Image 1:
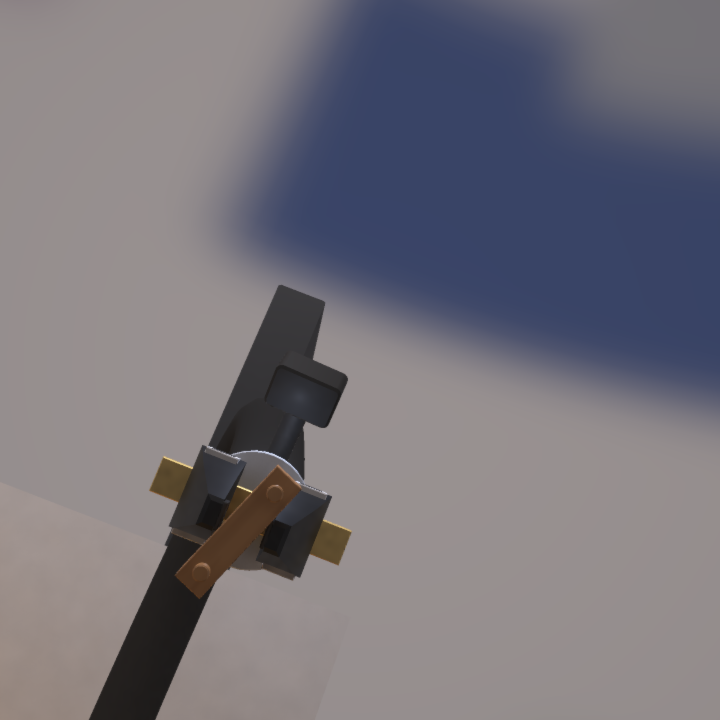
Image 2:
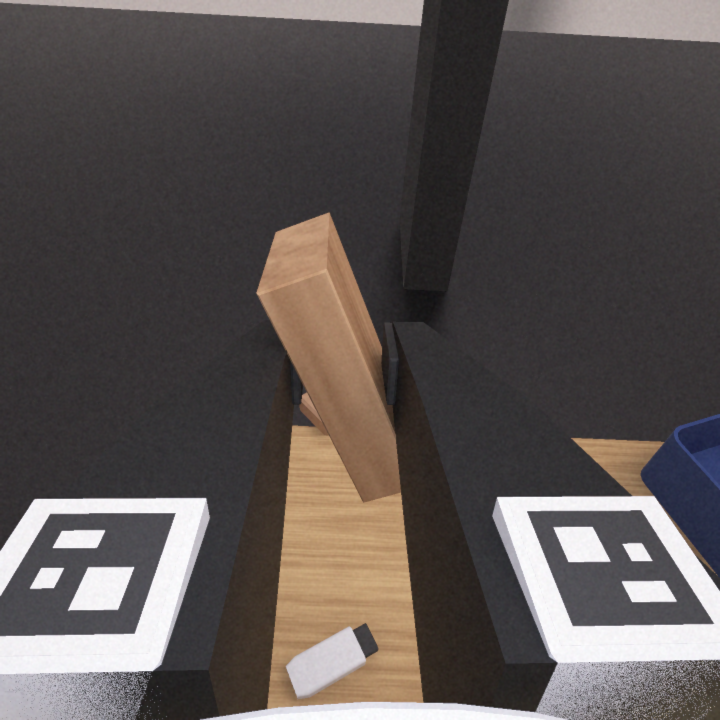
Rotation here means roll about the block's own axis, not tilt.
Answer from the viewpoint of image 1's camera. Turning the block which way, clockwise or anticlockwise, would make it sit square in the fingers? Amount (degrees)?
21 degrees anticlockwise
